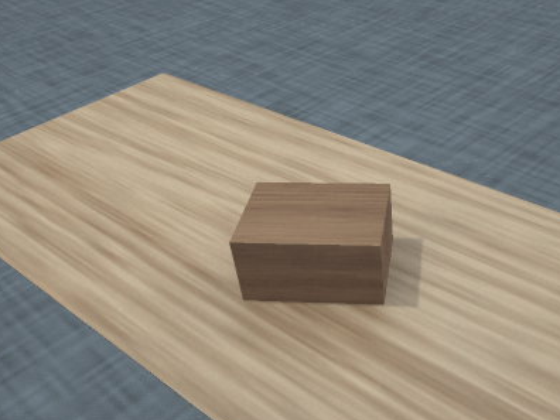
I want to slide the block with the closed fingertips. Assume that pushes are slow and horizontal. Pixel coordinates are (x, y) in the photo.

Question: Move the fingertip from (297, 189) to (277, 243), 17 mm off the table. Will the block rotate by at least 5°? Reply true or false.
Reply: true
